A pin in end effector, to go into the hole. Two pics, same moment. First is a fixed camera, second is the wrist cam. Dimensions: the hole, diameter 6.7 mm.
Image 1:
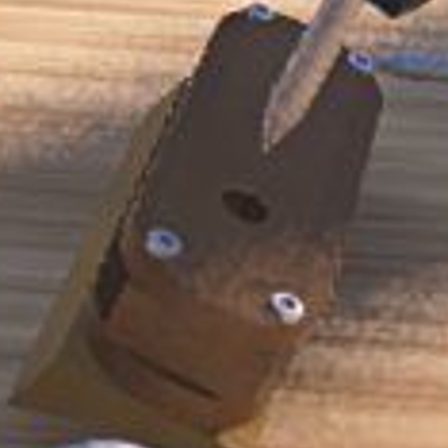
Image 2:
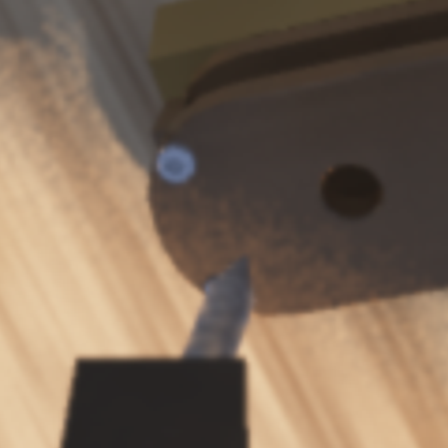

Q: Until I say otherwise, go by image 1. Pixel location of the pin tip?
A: (262, 150)
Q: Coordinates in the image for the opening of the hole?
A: (246, 204)
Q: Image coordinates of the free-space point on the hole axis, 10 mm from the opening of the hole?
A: (277, 148)
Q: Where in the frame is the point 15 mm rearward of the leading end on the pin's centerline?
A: (311, 61)
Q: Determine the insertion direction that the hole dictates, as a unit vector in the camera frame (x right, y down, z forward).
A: [-0.39, 0.80, 0.46]
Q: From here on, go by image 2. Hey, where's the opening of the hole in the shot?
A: (351, 193)
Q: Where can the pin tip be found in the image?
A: (244, 258)
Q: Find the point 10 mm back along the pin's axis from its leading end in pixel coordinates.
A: (225, 311)
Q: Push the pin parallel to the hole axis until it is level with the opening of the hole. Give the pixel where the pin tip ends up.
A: (263, 191)
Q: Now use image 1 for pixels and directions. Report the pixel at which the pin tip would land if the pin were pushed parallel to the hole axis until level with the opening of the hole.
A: (216, 234)
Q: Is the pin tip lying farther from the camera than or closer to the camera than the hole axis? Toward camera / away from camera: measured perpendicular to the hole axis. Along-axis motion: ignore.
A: closer
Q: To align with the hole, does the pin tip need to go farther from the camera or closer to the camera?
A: farther
